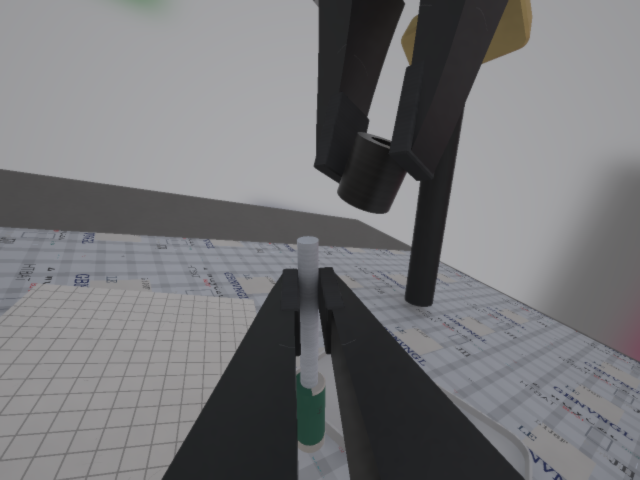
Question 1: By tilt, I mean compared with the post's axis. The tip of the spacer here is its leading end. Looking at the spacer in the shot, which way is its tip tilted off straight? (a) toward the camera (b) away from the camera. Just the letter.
b
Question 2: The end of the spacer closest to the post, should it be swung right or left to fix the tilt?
It should be swung right.
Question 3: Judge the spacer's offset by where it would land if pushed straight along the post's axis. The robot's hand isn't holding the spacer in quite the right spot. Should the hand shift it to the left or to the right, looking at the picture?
It should shift it to the left.
